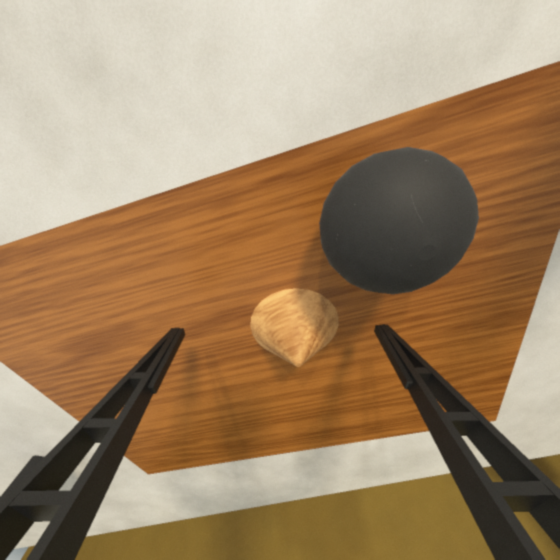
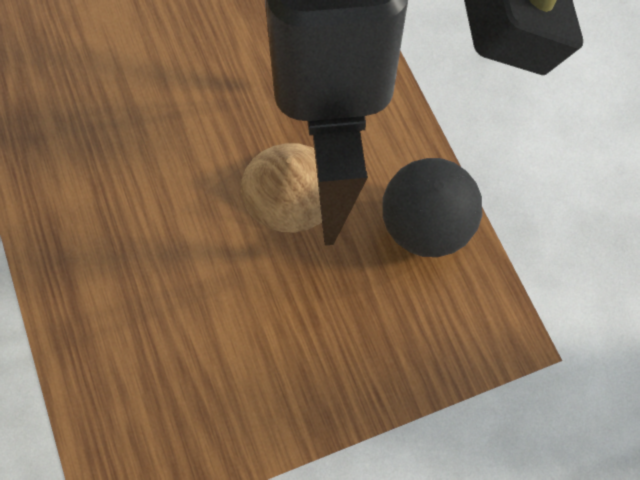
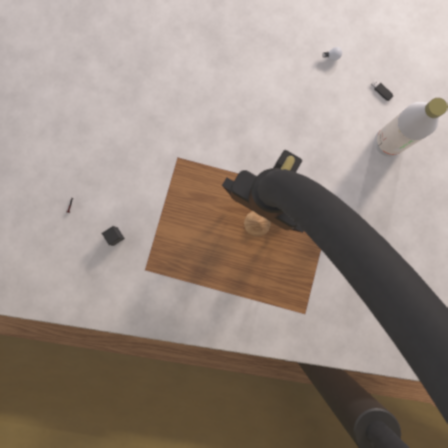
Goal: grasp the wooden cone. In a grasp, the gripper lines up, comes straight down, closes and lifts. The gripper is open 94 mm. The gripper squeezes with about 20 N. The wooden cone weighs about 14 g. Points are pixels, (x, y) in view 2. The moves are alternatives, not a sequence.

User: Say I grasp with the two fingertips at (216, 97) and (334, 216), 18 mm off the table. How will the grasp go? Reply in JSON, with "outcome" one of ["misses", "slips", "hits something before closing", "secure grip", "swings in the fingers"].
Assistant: {"outcome": "slips"}

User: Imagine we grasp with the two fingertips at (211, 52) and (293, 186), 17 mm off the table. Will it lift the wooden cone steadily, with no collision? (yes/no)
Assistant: no
